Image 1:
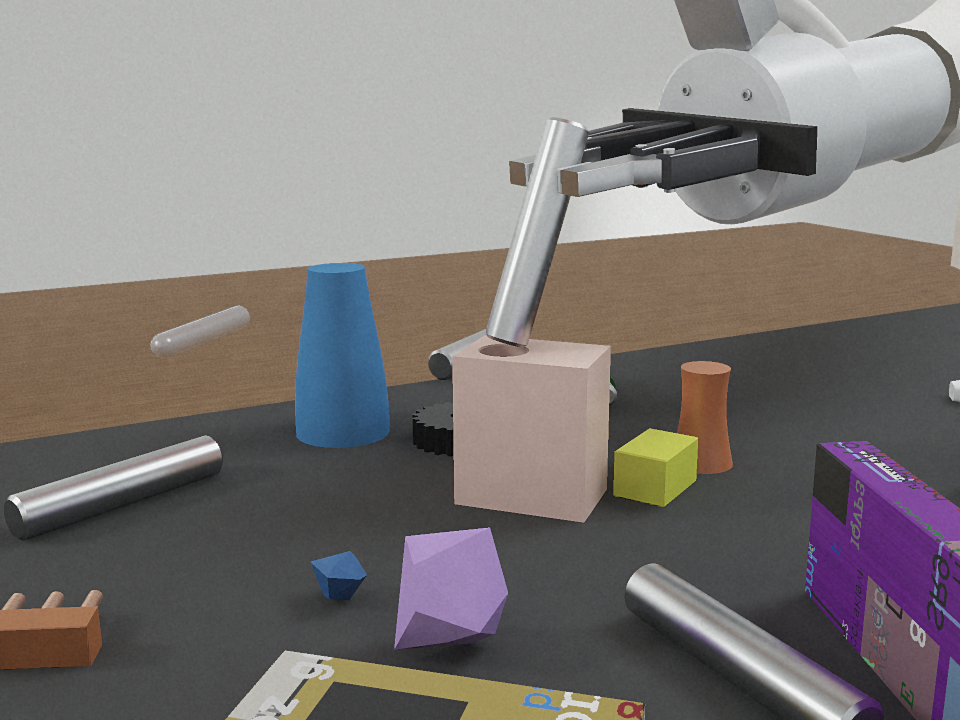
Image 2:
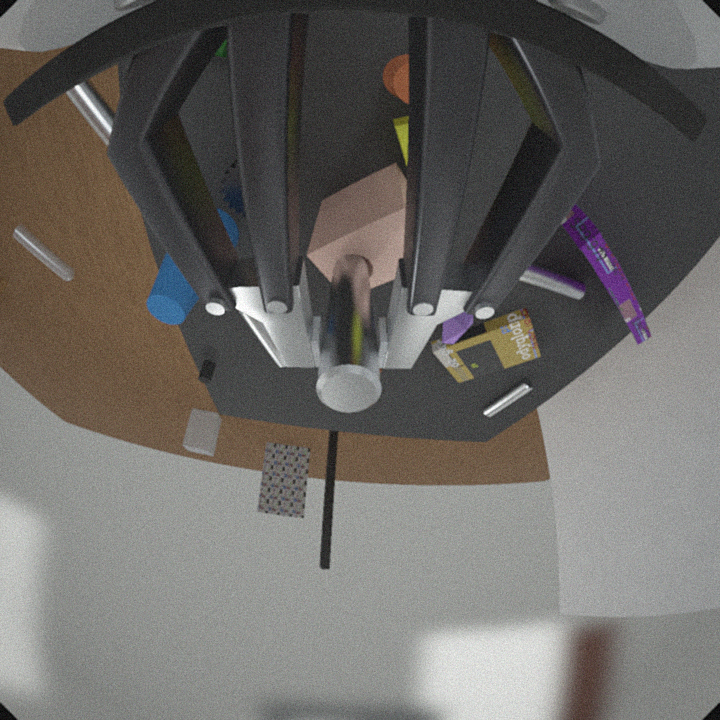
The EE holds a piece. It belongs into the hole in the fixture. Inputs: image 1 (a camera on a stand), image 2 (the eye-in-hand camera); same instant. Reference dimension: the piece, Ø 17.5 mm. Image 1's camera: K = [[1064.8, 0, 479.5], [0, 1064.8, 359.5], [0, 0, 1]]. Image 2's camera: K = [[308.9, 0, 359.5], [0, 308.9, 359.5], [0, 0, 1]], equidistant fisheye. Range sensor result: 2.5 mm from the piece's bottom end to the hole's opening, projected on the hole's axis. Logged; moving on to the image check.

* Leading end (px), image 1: (505, 342)
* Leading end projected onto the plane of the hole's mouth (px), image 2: (351, 266)
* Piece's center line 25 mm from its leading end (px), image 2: (350, 290)
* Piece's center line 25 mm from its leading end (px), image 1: (522, 281)
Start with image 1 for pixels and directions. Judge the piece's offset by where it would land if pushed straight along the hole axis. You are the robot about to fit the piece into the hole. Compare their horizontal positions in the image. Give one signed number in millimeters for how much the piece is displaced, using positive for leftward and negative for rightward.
-1 mm
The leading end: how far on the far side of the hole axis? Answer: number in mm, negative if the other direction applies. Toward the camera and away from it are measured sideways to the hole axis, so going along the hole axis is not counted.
3
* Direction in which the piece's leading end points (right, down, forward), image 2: [-0.02, -0.61, 0.79]
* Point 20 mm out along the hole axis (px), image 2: (352, 296)
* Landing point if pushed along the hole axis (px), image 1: (505, 348)
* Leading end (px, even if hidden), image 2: (350, 269)
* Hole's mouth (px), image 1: (503, 350)
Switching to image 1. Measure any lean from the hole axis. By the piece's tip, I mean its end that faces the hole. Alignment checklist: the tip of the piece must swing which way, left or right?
right
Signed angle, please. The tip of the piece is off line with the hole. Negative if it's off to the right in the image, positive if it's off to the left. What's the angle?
16.0°
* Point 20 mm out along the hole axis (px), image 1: (503, 300)
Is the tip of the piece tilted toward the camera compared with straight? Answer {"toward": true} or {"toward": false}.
{"toward": true}
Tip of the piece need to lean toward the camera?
No
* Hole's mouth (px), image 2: (354, 270)
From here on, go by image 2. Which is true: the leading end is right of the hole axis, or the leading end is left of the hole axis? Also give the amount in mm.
Left, 2 mm
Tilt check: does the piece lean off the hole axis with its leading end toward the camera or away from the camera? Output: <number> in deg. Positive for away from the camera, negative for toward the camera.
18.5
